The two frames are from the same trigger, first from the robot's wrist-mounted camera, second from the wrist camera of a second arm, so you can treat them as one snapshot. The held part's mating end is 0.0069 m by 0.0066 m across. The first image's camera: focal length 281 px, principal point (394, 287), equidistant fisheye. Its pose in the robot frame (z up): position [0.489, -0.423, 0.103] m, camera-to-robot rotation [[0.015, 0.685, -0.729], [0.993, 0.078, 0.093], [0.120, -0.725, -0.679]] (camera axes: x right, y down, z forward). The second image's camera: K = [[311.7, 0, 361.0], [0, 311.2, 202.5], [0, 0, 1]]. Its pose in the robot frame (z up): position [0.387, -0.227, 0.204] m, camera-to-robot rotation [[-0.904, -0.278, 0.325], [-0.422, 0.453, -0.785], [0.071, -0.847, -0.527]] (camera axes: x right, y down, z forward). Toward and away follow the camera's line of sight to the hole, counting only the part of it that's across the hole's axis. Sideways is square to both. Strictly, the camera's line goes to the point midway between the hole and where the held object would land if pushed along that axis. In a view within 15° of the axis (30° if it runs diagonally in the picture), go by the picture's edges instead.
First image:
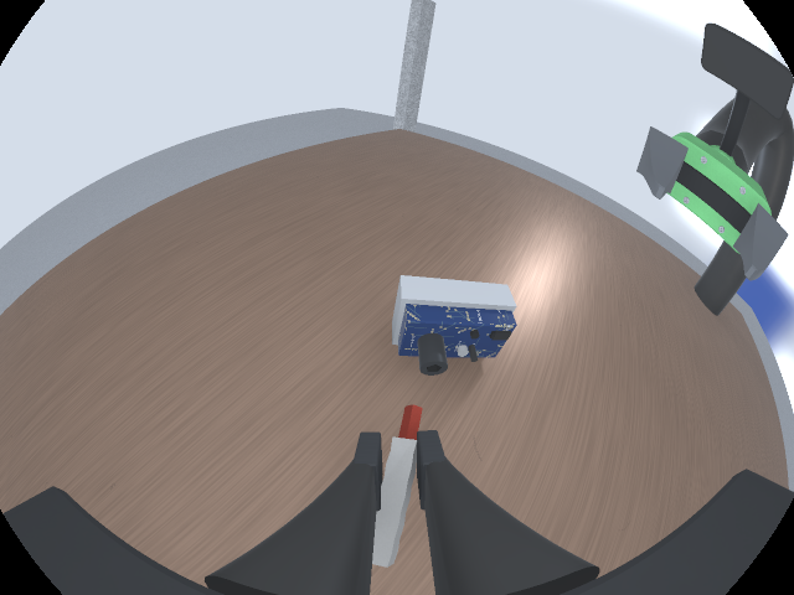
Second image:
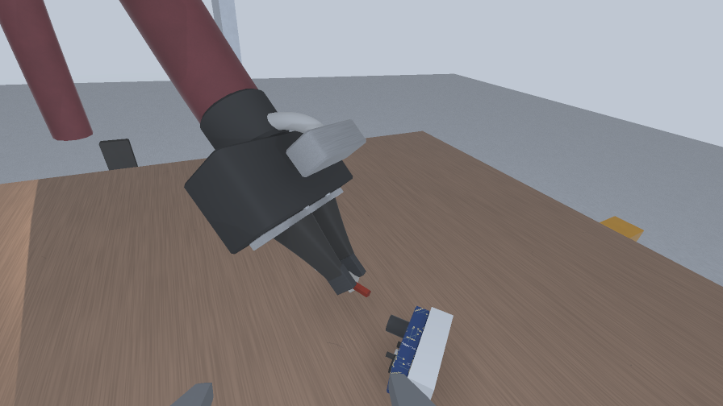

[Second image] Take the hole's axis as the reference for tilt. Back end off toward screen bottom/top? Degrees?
Toward screen top, 9°
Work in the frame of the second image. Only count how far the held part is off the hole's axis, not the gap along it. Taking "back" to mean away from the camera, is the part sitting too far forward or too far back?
too far back
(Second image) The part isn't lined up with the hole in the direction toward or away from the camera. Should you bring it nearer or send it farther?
Nearer
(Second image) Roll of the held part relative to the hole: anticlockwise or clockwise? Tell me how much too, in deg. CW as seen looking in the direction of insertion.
17° anticlockwise
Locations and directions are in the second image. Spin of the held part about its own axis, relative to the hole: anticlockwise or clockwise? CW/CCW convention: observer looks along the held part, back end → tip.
Anticlockwise
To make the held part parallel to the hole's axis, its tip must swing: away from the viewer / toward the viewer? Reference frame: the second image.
Away
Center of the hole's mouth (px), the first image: (433, 368)
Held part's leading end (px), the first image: (414, 408)
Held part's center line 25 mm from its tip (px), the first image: (401, 468)
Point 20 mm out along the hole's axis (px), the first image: (438, 407)
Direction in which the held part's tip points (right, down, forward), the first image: [0.21, -0.66, 0.72]
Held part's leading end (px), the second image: (368, 293)
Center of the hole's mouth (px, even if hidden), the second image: (388, 322)
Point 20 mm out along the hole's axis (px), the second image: (366, 312)
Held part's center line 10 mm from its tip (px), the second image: (359, 287)
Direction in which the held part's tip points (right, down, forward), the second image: [0.79, 0.36, -0.50]
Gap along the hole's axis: 23.8 mm
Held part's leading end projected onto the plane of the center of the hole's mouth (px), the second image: (395, 304)
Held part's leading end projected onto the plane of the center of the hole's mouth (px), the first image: (411, 357)
